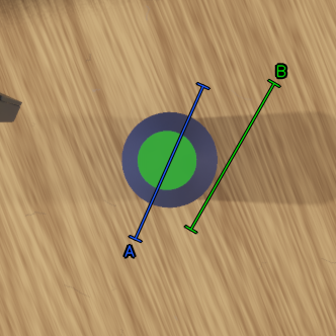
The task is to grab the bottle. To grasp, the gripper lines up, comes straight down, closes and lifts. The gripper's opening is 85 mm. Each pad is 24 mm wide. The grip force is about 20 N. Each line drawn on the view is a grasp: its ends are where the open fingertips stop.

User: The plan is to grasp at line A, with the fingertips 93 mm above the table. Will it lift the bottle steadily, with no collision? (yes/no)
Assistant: yes
